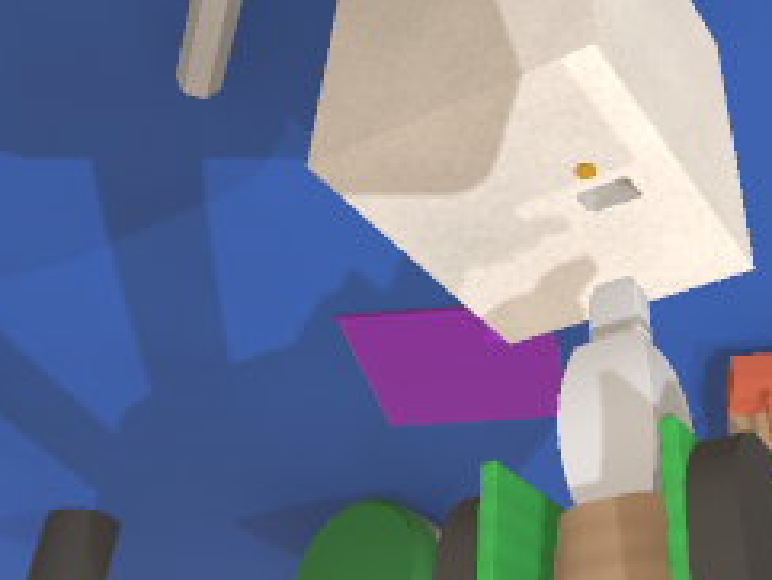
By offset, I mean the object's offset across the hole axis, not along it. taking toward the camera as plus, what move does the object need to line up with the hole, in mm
+3.3 mm
